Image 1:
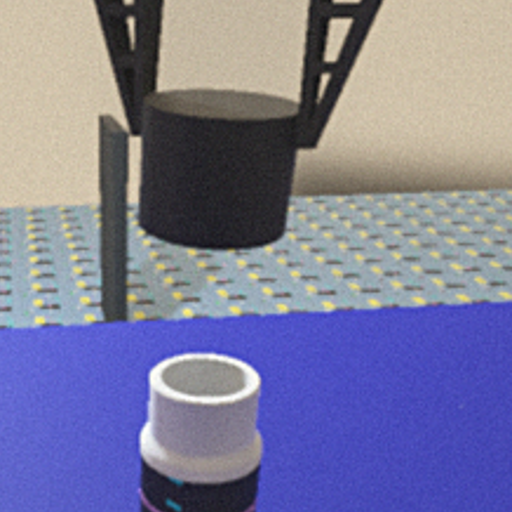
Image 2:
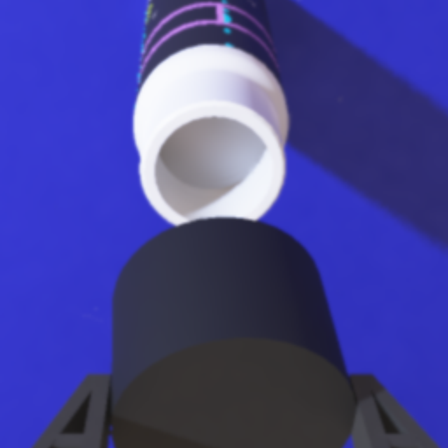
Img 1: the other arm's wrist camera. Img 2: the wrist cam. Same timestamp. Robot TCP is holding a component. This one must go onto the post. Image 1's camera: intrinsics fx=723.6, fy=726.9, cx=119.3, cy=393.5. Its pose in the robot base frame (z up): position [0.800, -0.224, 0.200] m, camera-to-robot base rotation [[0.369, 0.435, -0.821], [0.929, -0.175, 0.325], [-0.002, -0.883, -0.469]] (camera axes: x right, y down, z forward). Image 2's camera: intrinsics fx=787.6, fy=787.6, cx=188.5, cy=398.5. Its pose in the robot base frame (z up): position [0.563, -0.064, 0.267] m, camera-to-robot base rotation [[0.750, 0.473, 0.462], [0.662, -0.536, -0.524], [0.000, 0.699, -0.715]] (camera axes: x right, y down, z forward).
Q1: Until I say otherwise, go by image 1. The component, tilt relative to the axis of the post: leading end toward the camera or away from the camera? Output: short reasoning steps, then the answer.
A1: If it were straight, the component would be seen about 75° from end-on
It's seen about 72° from end-on
Its tail end leans 75 - 72 = 3° toward the camera, so its leading end points away from the camera
Answer: away
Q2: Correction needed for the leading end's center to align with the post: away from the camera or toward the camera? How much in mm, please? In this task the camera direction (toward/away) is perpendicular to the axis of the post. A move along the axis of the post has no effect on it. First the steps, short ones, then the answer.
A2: Image 1: leading end at (210, 225), post at (204, 376)
Image 2: leading end at (217, 304), post at (213, 173)
Let g be the gap along the axis, d the offset away from image 1's camera, and s the offset to the right in image 1
s ≈ -0.9 mm
In image 1 it looks 41.1 mm out along the axis: 0.9 g + 0.45 d = 41.1
In image 2 it looks 24.1 mm out along the axis: 0.48 g - 0.85 d - 0.24 s = 24.1
Solving: g = 46.6 mm, d = -1.8 mm
Answer: away, 1.8 mm
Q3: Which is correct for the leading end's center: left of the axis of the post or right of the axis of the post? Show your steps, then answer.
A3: Leading end at (210, 225), post at (204, 376)
Gap along the axis ≈ 46.9 mm
Pushed straight on, it lands at (201, 379)
Its miss has a component of 2.8 px left
Scale that way ≈ 3.31 px/mm
Offset = 2.8 / 3.31 = 0.8 mm
Answer: left
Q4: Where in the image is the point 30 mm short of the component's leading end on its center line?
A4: (222, 108)
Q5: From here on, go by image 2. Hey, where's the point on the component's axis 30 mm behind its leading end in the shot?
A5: (232, 422)
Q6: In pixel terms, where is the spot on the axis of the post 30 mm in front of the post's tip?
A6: (216, 245)
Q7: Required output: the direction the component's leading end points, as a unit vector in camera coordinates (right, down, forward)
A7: [-0.06, -0.73, 0.68]
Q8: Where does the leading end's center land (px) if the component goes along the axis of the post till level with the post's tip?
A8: (212, 181)
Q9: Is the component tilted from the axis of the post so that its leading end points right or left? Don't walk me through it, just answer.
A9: left
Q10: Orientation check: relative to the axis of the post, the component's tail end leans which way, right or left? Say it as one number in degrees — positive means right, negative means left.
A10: +3
